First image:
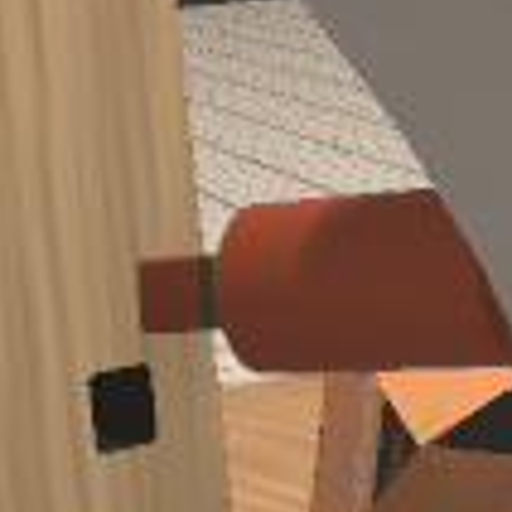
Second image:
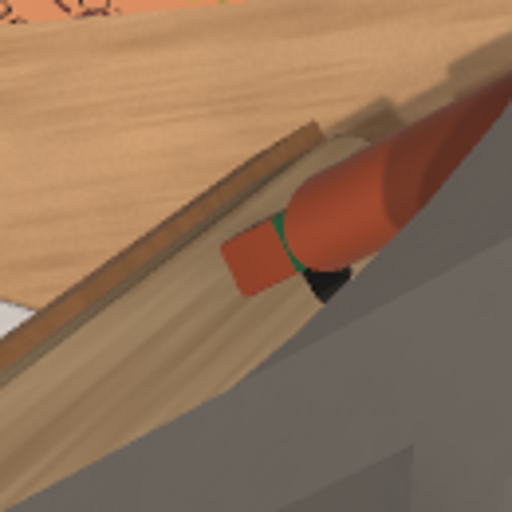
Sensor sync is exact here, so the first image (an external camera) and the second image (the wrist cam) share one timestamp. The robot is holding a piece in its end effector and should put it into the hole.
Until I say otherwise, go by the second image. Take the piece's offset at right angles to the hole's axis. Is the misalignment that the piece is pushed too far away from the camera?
No
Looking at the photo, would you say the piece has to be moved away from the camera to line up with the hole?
Yes
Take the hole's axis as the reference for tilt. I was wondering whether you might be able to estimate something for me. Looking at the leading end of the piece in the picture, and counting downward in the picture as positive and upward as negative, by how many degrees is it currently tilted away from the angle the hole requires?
-2°
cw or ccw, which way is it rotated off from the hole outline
cw
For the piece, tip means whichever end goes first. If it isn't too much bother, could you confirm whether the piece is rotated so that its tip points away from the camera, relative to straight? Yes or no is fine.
Yes
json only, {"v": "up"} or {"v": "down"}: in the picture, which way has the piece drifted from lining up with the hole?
{"v": "up"}
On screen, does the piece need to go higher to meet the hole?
No
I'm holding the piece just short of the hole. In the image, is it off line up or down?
up
